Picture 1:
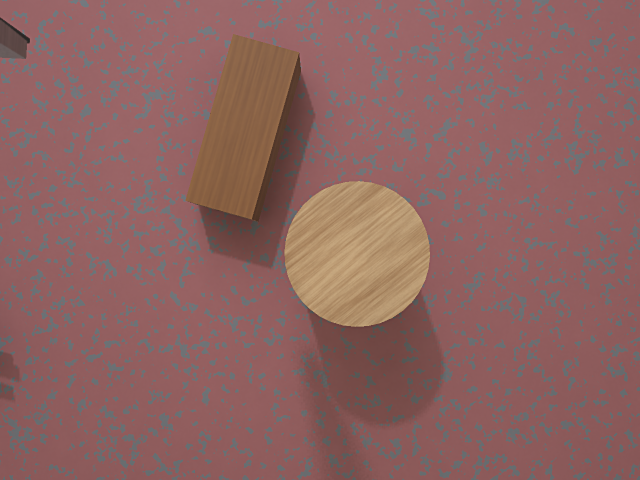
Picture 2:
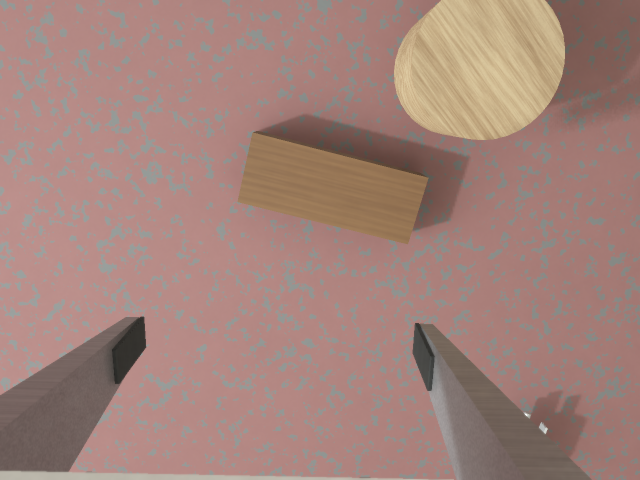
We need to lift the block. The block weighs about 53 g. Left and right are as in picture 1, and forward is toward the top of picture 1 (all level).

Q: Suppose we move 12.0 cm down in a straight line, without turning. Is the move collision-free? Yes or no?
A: Yes
